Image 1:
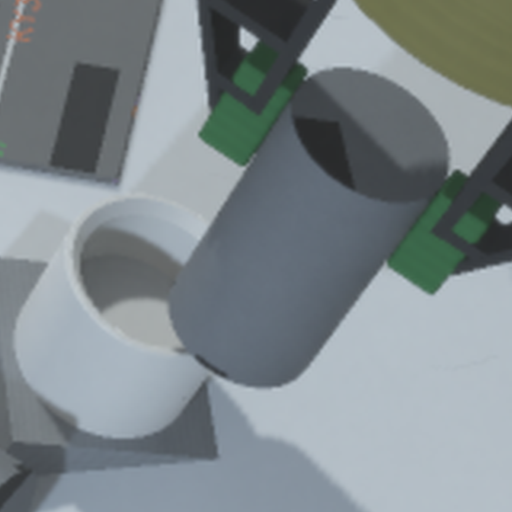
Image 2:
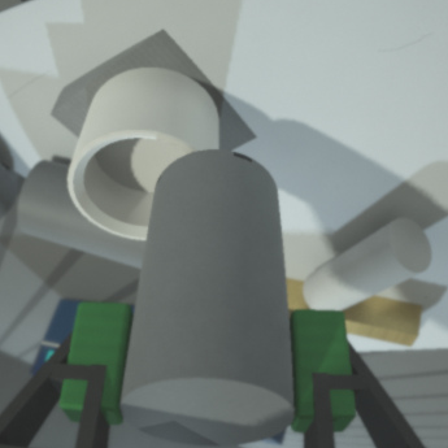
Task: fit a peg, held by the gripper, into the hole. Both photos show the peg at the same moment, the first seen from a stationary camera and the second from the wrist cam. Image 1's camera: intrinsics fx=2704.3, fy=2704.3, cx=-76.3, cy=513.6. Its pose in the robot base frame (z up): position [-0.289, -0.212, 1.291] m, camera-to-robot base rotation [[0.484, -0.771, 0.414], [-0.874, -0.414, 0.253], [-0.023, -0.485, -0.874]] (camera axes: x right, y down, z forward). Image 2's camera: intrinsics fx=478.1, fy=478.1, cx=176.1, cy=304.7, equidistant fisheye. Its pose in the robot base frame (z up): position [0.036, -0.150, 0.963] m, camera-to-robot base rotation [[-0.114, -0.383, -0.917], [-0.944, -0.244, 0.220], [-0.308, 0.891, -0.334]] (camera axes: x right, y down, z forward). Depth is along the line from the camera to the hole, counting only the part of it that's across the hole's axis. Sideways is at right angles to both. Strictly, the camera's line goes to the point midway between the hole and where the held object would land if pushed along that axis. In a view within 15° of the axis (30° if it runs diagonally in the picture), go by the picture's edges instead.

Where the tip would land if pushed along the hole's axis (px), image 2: (216, 193)
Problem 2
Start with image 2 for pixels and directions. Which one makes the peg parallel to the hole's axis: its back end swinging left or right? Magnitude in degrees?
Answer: 1 degree right
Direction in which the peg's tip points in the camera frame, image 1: [-0.31, 0.53, 0.79]
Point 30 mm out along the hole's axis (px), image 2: (125, 306)
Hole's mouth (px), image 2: (142, 192)
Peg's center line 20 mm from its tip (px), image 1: (291, 250)
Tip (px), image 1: (241, 322)
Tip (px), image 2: (216, 199)
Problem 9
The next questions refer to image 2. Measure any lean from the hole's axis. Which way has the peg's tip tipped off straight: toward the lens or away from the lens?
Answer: Away from the lens, by 3°.
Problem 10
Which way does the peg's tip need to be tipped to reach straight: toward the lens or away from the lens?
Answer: Toward the lens, by 3°.
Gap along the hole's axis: 2 mm
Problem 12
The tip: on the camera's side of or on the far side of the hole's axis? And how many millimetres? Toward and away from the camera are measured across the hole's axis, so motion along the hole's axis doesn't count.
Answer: 1 mm to the camera's side
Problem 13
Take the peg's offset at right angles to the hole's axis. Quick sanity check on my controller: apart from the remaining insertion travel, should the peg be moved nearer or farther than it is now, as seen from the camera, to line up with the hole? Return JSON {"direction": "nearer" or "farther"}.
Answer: {"direction": "farther"}
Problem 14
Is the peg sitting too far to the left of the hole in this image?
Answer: No
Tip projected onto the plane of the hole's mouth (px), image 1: (237, 329)
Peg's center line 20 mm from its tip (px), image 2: (213, 270)
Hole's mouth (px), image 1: (158, 273)
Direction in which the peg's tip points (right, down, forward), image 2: [0.08, -0.81, 0.58]
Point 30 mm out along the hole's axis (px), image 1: (228, 169)
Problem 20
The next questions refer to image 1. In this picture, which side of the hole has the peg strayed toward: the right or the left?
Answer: It has strayed toward the right.
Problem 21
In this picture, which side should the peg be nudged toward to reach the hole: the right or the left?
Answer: It should be nudged toward the left.
